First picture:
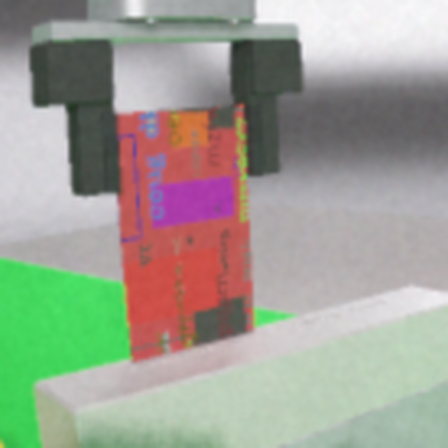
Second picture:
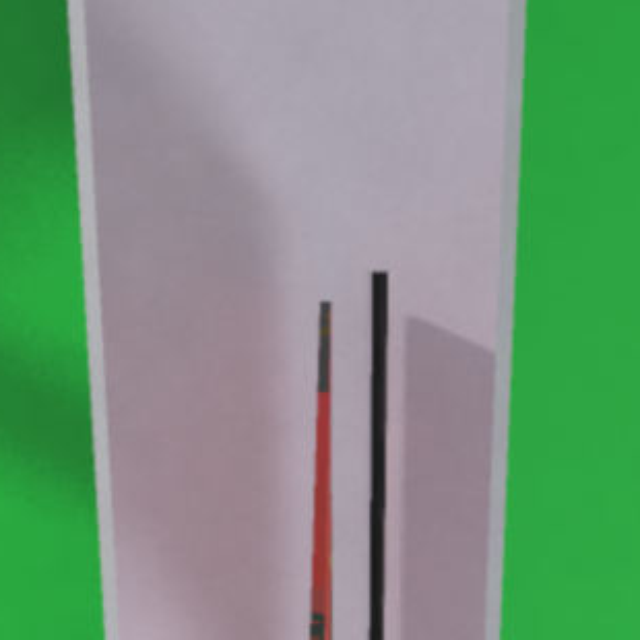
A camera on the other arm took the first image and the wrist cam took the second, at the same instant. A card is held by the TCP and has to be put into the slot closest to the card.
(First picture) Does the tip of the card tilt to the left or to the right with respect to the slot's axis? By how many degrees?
0°
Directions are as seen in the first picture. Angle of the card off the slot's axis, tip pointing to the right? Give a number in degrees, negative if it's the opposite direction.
0
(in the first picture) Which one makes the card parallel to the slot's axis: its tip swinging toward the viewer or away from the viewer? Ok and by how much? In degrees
0°
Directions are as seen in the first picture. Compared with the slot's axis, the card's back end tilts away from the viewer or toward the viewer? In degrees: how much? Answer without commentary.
0°
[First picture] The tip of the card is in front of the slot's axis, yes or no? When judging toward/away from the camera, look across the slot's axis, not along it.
Yes
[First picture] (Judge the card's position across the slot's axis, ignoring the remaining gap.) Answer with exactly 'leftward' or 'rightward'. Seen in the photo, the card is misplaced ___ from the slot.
rightward
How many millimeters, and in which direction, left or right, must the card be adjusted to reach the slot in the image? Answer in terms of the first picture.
2.3 mm, left
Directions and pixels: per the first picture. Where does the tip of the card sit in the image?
[196, 346]
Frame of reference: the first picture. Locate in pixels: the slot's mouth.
[190, 353]
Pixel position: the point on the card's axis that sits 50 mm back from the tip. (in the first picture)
[186, 210]
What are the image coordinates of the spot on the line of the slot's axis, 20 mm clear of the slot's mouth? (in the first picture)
[186, 301]
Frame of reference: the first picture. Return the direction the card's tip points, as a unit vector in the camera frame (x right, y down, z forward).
[0.04, 0.99, 0.16]
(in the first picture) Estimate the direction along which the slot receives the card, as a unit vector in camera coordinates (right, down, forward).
[0.04, 0.99, 0.16]
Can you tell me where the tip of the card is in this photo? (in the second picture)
[327, 570]
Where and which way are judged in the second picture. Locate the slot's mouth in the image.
[377, 544]
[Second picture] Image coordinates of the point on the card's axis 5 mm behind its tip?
[326, 609]
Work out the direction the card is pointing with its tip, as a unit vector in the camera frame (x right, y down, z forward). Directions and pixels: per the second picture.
[0.00, -0.38, 0.93]
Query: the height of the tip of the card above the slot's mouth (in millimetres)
3.5 mm
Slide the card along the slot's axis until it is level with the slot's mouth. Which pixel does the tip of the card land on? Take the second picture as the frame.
[327, 544]
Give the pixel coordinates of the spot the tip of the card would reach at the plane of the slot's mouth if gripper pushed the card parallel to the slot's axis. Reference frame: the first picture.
[196, 355]
